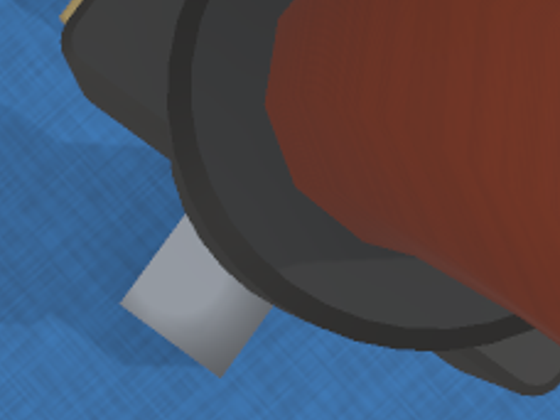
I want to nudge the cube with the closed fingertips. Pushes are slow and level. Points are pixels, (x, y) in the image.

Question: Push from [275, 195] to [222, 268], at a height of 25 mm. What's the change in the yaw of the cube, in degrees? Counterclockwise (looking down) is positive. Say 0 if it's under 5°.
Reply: 0

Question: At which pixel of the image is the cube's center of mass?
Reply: [204, 288]

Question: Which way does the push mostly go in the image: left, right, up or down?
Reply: down
